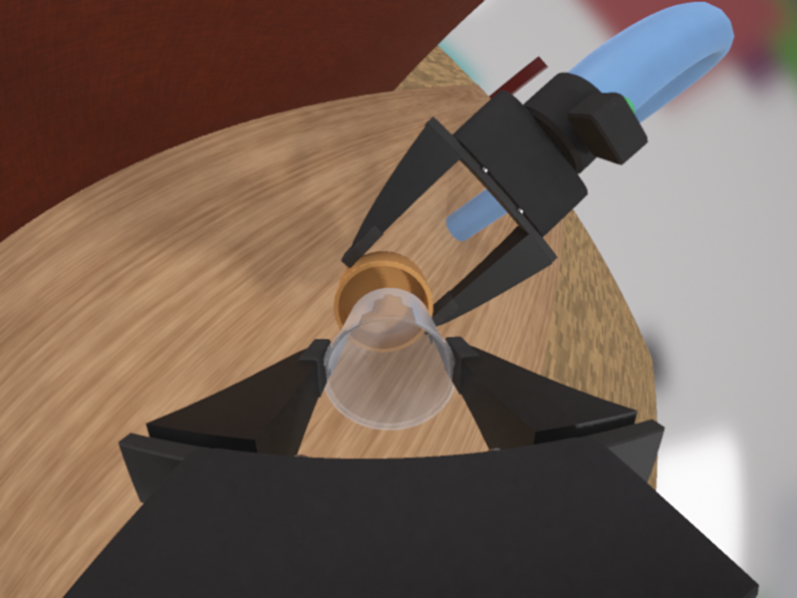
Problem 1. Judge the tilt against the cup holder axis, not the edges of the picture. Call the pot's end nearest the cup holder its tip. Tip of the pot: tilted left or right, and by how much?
Right by 1.7°

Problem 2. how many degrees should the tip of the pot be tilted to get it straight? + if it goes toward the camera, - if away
+2.5°

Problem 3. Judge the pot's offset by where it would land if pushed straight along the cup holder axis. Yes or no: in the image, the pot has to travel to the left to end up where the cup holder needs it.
Yes

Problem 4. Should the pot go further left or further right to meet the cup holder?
left
